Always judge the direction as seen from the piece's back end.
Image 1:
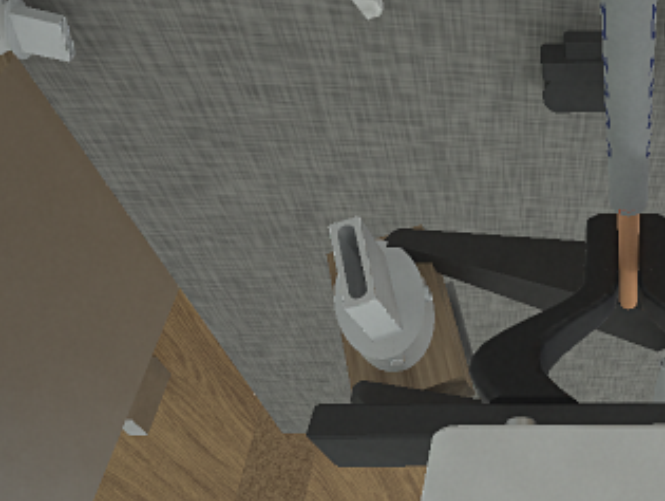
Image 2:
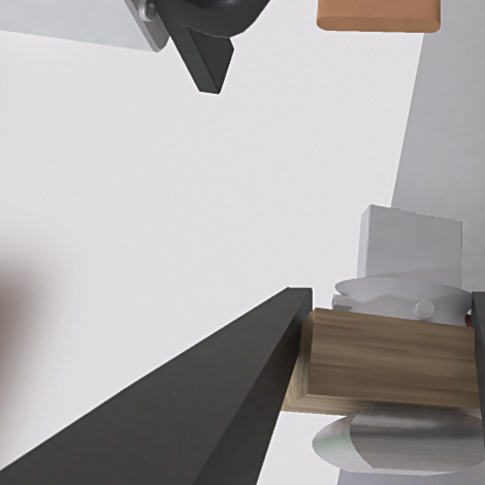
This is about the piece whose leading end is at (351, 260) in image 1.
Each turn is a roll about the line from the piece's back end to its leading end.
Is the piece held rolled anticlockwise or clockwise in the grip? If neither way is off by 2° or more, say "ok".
clockwise
